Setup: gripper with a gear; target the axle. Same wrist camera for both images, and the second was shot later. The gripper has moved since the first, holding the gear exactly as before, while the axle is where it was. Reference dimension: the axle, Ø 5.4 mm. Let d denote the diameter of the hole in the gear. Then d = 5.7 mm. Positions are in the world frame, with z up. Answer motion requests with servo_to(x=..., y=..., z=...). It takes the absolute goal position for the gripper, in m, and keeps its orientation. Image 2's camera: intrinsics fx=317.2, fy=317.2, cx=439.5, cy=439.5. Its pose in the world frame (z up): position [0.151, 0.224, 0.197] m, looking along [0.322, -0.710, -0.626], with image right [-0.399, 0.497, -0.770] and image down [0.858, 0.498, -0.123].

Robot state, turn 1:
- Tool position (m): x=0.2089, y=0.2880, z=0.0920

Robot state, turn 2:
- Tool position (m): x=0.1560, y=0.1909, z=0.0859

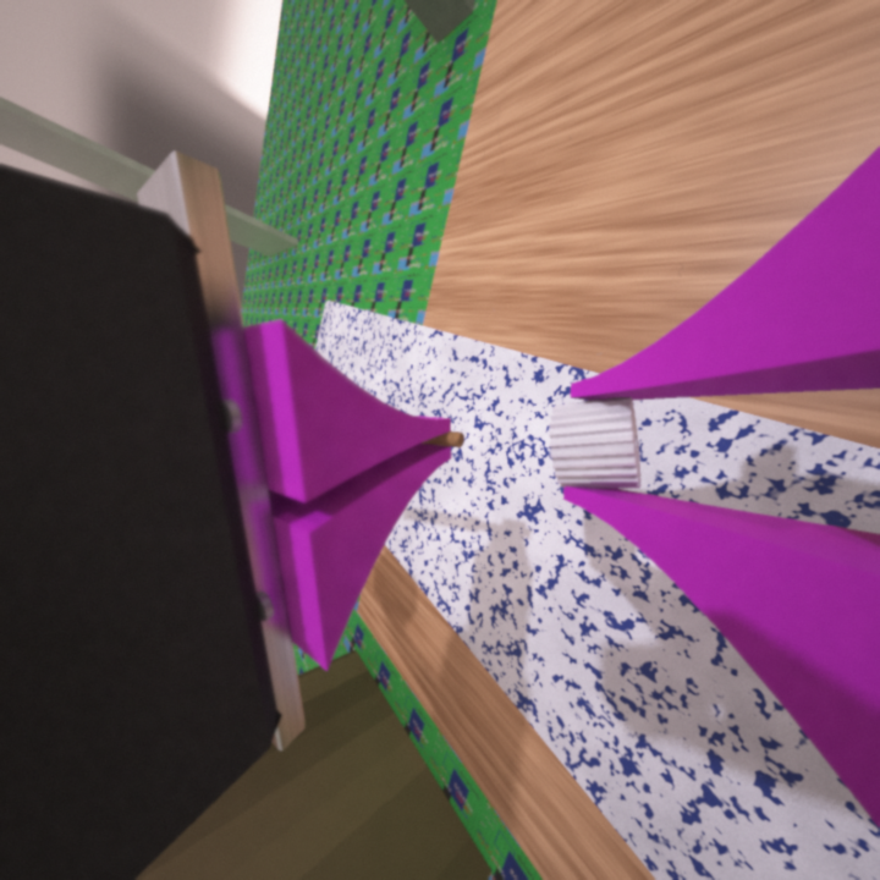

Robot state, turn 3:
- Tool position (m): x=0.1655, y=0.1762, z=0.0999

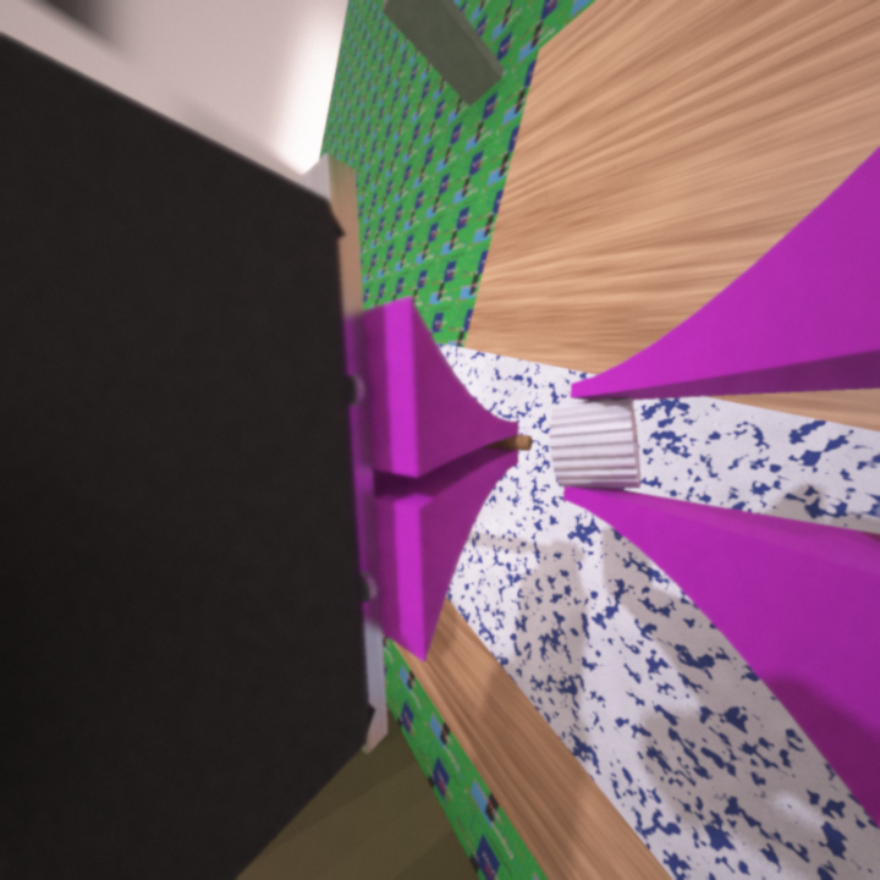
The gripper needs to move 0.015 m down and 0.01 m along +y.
servo_to(x=0.1655, y=0.1862, z=0.0849)

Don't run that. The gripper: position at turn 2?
x=0.1560, y=0.1909, z=0.0859
